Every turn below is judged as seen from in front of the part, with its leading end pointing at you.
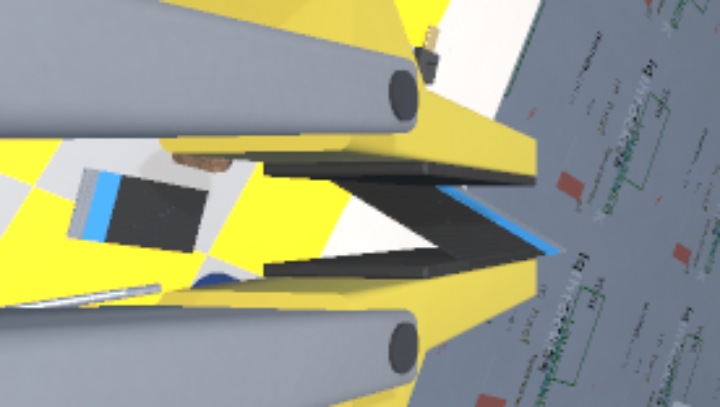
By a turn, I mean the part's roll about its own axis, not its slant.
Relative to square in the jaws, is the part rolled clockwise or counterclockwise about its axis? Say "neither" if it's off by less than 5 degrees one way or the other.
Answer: Counterclockwise

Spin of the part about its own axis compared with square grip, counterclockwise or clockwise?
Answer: Counterclockwise
